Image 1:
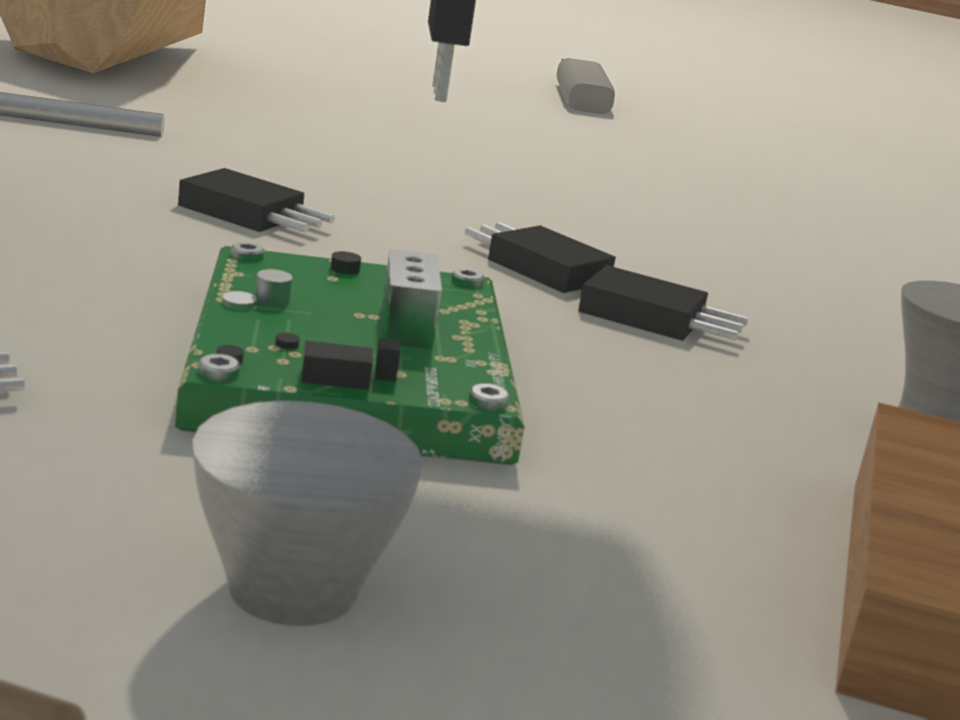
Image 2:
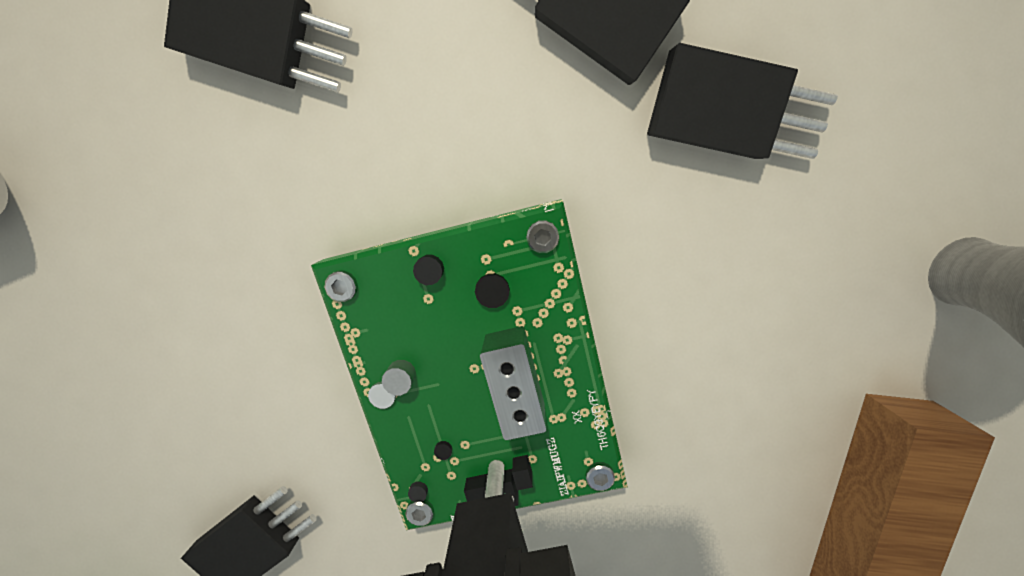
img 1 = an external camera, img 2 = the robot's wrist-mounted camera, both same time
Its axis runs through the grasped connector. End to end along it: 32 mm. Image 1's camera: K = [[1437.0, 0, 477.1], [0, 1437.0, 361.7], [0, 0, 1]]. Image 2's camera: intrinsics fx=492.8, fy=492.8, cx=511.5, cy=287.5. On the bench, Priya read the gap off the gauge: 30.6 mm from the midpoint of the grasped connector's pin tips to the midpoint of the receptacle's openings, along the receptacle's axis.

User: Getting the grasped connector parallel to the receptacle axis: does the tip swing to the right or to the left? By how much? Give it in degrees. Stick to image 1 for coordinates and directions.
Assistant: 0°

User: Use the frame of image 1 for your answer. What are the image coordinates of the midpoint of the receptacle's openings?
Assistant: [414, 269]

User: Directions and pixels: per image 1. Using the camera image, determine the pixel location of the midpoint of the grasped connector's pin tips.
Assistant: [439, 93]

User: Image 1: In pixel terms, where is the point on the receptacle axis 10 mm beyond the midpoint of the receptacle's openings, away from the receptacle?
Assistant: [422, 213]

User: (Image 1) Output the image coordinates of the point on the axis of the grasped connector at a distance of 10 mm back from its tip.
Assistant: [448, 32]

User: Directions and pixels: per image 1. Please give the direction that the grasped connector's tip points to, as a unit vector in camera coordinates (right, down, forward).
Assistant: [-0.15, 0.91, 0.38]

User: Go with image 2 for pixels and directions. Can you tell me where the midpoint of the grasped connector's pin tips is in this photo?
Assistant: [506, 500]

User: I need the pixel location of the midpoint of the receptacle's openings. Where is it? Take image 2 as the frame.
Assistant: [513, 393]

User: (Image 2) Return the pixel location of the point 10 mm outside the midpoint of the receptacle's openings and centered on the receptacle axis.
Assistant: [511, 420]

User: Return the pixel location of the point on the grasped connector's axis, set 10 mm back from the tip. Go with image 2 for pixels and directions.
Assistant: [502, 559]

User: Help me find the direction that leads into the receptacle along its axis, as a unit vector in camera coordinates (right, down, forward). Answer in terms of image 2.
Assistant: [0.03, -0.25, 0.97]

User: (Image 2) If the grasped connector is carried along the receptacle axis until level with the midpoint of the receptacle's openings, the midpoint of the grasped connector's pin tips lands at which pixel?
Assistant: [513, 393]

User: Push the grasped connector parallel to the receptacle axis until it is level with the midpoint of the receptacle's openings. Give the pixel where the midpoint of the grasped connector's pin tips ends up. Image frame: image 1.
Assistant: [414, 269]

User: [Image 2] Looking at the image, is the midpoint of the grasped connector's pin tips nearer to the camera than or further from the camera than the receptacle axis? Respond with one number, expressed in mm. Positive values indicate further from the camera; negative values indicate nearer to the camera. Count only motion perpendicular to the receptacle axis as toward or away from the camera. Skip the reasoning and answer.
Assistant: 0.0
